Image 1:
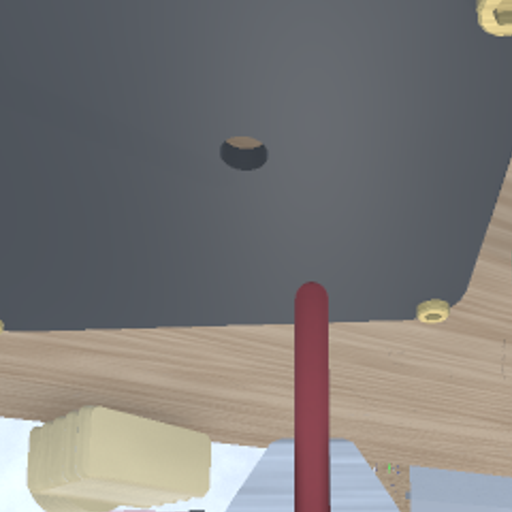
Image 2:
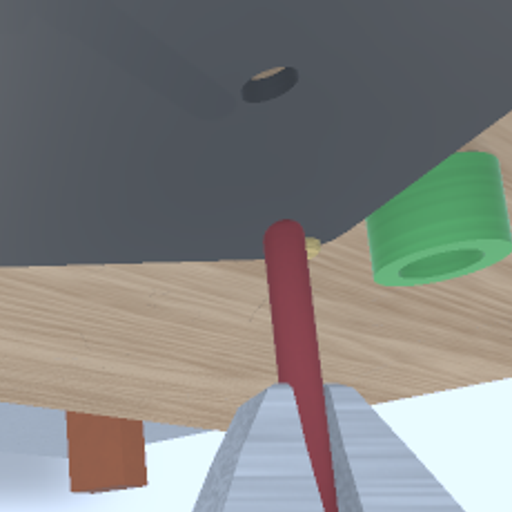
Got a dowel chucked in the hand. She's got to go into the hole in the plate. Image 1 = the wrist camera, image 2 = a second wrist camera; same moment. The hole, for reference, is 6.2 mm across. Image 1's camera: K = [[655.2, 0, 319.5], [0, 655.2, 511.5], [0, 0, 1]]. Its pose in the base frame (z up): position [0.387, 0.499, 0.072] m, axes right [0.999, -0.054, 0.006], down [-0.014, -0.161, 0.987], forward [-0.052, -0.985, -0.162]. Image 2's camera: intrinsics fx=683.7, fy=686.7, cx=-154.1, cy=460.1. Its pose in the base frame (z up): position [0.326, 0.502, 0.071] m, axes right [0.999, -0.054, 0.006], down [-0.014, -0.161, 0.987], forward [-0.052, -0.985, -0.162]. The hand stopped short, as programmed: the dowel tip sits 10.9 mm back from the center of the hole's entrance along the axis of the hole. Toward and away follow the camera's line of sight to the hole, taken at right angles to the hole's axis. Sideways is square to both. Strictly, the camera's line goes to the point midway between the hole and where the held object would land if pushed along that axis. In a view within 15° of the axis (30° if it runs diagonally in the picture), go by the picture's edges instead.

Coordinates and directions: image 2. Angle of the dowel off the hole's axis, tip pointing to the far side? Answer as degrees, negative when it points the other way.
0.0
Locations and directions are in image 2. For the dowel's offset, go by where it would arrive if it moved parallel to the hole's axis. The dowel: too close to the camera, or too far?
Too far
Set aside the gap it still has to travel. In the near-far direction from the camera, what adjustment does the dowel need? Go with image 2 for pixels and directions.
Move it nearer the camera.
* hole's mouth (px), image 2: (269, 85)
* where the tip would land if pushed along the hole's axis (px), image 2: (273, 149)
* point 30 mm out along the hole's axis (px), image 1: (240, 379)
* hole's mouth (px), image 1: (243, 154)
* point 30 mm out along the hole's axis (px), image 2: (296, 321)
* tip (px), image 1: (311, 284)
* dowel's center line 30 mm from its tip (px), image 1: (312, 489)
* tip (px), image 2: (281, 221)
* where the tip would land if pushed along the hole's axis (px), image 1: (311, 215)
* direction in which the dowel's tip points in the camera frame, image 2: [-0.01, -0.99, 0.16]
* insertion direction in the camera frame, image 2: [-0.01, -0.99, 0.16]
